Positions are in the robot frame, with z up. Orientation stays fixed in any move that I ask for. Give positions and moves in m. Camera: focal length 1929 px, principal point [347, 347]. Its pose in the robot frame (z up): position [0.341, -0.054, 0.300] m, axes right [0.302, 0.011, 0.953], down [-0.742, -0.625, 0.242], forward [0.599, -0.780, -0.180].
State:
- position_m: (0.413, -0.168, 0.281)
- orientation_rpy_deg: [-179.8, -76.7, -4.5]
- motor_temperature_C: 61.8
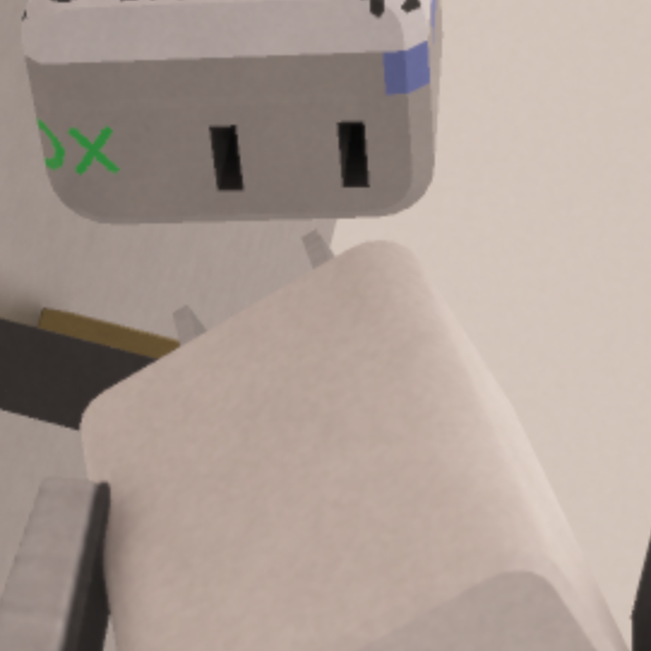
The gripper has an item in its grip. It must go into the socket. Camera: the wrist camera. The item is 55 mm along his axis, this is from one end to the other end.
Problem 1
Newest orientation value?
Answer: [-179.8, -76.7, -4.5]
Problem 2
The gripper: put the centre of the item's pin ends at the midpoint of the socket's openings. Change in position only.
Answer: (0.028, -0.013, -0.007)
